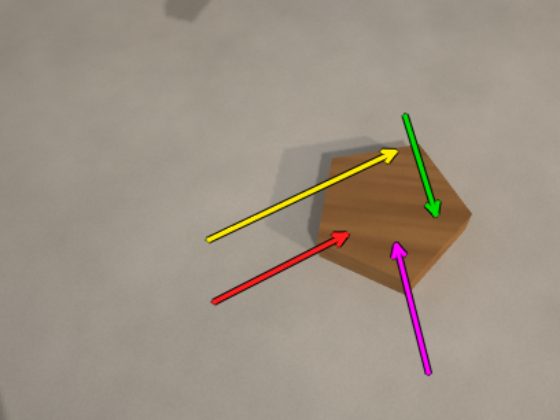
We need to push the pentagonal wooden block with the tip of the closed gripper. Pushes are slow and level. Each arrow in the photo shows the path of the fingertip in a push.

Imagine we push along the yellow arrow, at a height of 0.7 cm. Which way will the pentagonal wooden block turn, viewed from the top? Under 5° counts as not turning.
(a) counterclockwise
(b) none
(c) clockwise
c
